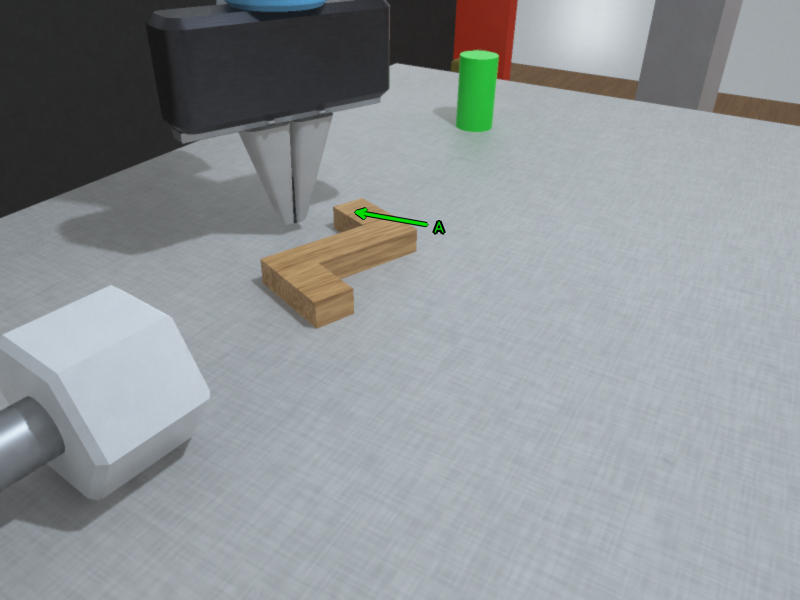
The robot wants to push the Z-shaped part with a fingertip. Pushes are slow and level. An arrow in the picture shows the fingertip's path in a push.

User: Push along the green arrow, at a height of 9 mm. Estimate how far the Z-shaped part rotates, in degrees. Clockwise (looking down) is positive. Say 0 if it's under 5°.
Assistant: -18

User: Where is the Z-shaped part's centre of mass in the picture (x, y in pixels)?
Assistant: [342, 254]
